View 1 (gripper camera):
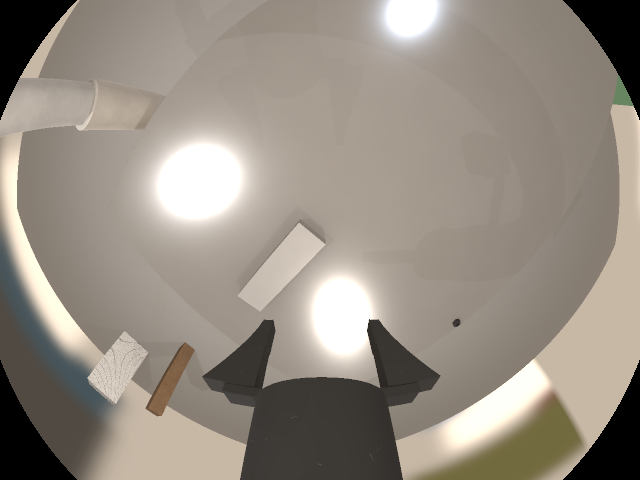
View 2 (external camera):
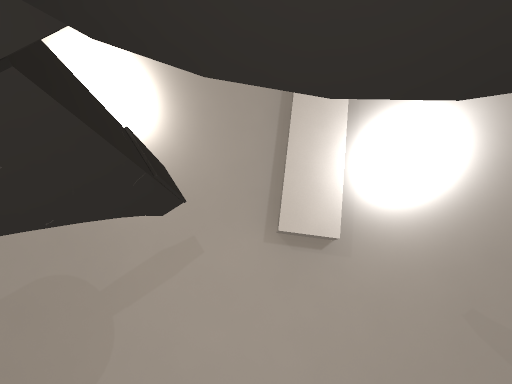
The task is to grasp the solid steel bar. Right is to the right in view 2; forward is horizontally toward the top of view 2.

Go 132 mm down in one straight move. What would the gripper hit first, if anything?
The solid steel bar
